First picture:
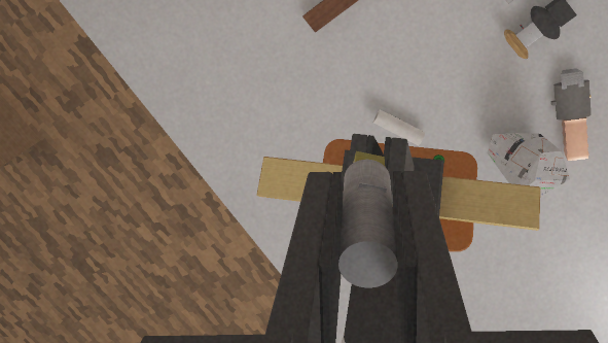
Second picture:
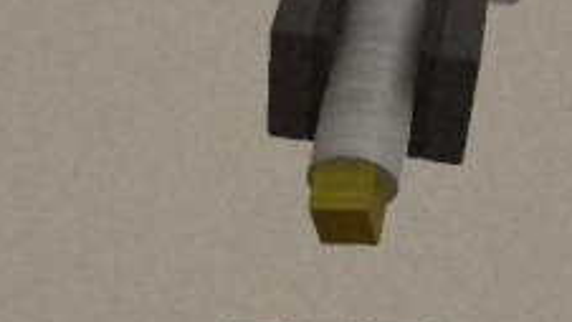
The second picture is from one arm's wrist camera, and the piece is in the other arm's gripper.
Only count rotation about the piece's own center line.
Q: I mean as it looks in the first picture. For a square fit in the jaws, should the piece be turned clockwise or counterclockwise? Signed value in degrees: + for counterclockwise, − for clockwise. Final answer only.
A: +14
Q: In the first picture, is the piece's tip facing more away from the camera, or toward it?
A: Away
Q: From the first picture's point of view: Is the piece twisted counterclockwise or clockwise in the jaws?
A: Clockwise
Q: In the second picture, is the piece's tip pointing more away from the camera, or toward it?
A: Toward
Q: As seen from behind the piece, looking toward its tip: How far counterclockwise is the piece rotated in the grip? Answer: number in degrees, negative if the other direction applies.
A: -14
